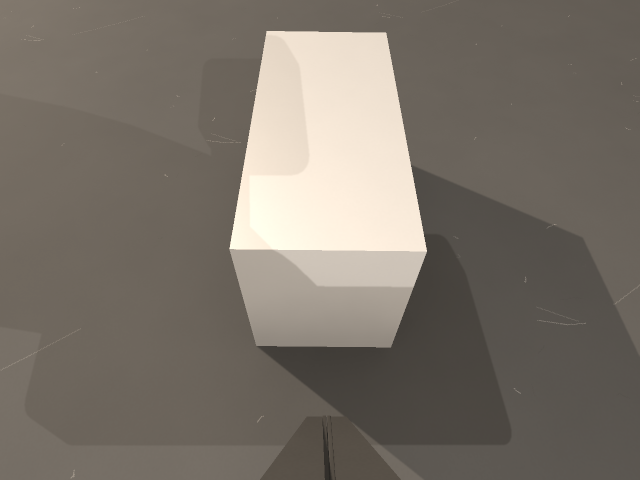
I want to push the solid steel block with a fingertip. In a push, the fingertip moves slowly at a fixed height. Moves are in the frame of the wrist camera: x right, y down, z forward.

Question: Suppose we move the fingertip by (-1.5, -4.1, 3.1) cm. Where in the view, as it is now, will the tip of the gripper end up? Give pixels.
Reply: (285, 276)

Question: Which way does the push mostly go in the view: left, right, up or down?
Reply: up

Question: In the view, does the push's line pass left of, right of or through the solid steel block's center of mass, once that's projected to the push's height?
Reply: Left of it

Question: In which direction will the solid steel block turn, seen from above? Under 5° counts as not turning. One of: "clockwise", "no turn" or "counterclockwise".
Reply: clockwise
